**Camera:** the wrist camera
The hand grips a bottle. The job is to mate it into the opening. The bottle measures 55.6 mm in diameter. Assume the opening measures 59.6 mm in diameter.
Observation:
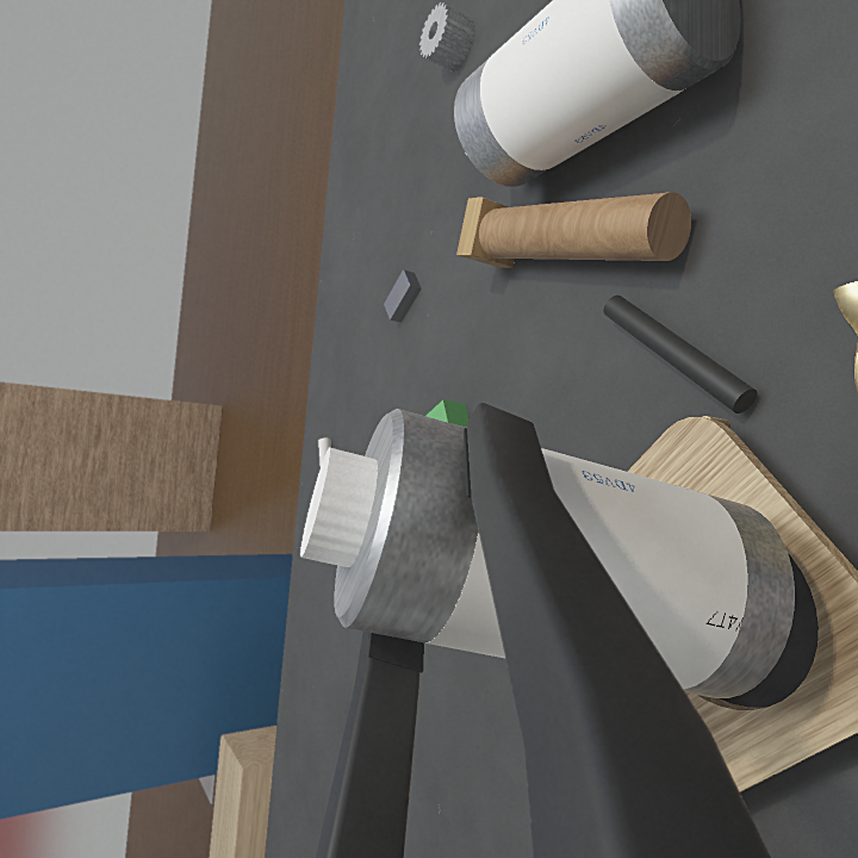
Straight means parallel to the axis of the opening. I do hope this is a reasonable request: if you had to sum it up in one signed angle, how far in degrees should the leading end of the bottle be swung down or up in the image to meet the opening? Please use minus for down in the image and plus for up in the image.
+16°
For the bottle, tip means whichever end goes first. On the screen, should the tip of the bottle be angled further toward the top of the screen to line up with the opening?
Yes
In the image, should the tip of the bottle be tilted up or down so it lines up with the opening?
up
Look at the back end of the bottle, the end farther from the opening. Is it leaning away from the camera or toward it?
Away
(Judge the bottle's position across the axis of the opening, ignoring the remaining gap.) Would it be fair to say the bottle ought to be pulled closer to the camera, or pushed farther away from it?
pushed
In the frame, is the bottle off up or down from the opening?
up
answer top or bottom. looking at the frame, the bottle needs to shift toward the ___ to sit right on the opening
bottom
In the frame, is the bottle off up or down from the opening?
up
